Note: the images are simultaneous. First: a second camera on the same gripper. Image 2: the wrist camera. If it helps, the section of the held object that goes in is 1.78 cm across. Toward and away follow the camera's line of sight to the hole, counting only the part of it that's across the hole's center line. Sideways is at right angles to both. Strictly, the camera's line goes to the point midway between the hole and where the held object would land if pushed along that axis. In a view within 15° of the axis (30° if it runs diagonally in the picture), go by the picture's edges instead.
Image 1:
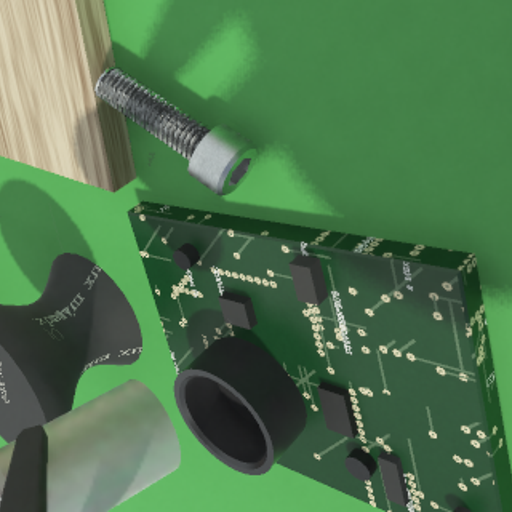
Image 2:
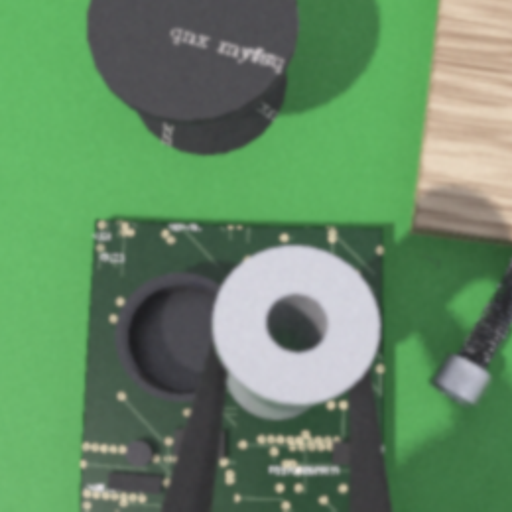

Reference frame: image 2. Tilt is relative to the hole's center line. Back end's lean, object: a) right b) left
a
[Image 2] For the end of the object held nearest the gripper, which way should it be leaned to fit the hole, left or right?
left
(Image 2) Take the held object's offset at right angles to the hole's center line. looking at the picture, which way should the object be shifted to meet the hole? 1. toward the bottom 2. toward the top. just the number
2
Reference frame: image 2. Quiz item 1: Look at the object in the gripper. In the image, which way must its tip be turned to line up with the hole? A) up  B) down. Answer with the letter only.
A
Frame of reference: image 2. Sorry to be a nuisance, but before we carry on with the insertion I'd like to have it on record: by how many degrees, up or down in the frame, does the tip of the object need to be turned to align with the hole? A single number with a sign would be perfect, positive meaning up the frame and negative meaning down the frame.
+11°
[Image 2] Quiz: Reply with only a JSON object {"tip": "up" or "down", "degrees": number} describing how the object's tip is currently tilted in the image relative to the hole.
{"tip": "down", "degrees": 11}
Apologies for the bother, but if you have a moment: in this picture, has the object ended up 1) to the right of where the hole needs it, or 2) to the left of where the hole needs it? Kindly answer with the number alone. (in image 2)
1
